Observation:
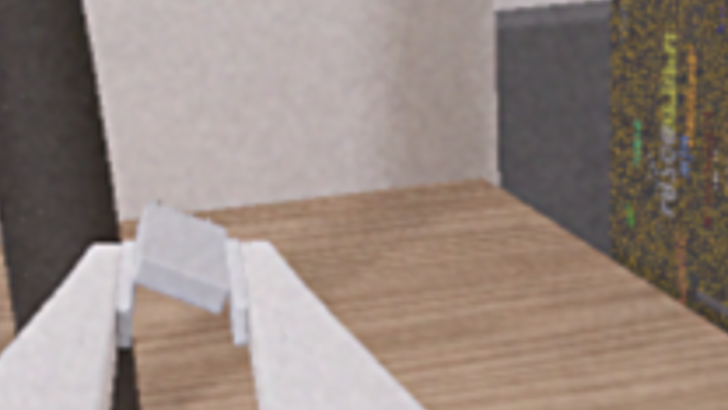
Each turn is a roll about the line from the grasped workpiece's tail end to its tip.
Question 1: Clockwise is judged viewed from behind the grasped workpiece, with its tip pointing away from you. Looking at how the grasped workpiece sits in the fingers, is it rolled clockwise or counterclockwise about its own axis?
Clockwise
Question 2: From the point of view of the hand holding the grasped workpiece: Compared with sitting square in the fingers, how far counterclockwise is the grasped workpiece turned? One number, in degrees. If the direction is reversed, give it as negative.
-22
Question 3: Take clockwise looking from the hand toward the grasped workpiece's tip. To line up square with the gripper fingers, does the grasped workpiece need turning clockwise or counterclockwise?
Counterclockwise
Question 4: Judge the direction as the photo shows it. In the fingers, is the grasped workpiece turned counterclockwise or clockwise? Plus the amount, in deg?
Clockwise, 22°
